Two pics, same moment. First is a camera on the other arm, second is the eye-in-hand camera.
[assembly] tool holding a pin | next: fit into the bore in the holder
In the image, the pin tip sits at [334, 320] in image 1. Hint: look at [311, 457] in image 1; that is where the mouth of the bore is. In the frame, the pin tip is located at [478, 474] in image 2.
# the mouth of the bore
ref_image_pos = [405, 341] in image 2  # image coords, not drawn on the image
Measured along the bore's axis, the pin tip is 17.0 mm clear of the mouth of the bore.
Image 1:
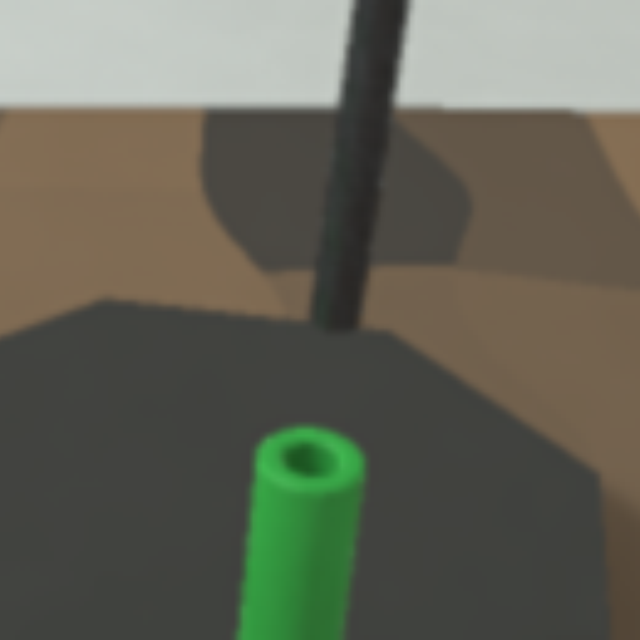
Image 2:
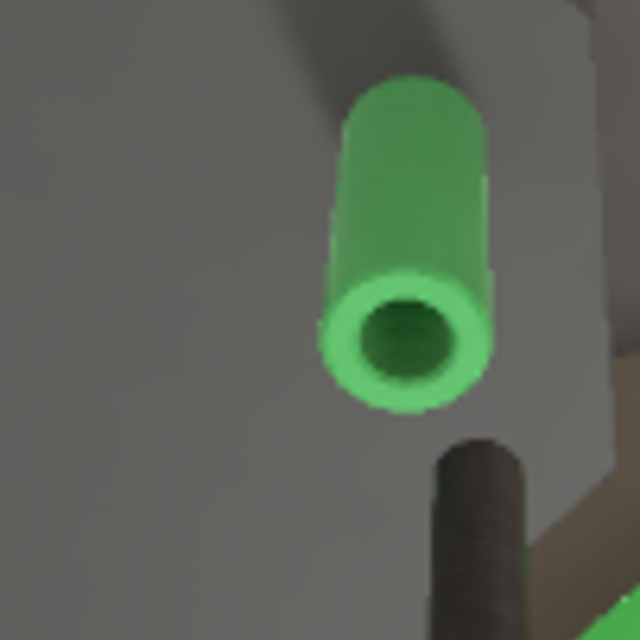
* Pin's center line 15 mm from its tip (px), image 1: [357, 162]
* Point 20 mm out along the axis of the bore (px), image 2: [398, 515]
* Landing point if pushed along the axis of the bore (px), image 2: [475, 331]
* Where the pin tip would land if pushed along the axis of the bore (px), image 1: [314, 484]
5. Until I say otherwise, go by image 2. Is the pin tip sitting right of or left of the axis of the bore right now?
Right
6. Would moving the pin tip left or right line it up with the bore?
Left
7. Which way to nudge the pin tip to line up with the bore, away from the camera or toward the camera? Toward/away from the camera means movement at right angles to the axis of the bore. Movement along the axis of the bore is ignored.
Away
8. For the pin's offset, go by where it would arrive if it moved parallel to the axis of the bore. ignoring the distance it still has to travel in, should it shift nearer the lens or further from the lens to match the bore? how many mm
further from the lens, 0.8 mm
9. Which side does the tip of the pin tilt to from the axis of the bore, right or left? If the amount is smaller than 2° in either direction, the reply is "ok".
ok
